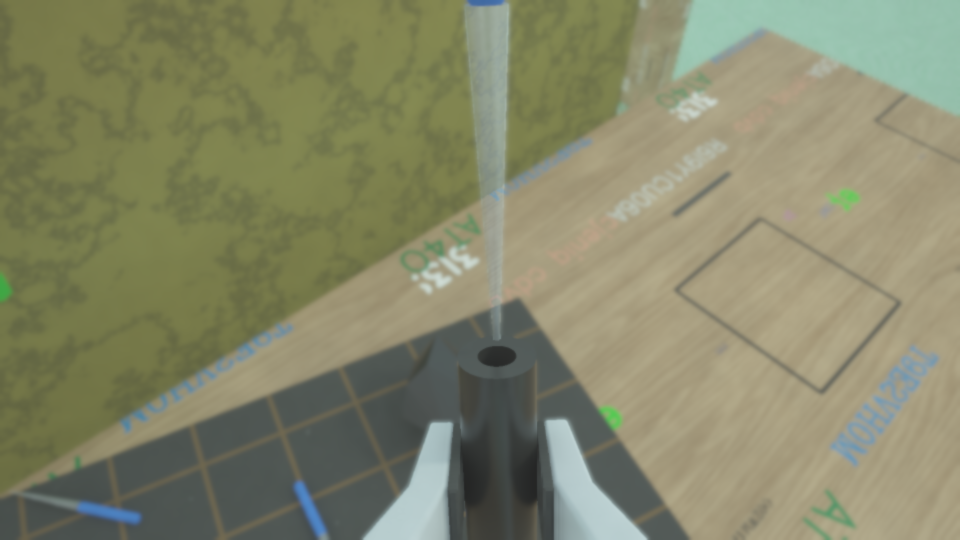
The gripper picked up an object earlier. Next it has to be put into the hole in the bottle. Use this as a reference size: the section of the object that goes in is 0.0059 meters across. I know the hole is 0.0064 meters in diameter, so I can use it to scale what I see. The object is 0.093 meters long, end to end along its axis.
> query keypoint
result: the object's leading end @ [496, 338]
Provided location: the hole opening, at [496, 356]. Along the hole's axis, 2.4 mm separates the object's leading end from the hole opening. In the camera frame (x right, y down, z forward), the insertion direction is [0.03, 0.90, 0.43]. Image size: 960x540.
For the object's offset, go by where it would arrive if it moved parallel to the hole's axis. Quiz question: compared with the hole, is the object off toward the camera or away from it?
Away from it

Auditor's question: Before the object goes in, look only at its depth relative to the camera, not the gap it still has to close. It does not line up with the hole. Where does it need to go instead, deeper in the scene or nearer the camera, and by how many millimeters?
Nearer the camera, 1.5 mm

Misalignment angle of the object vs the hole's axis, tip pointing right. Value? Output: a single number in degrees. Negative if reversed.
0

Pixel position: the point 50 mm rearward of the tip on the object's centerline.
[486, 13]

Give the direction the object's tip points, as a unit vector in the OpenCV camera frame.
[0.04, 0.90, 0.44]

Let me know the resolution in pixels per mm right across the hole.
6.2

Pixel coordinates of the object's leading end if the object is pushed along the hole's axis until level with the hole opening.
[497, 351]

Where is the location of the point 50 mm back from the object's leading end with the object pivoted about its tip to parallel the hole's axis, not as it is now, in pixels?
[487, 12]
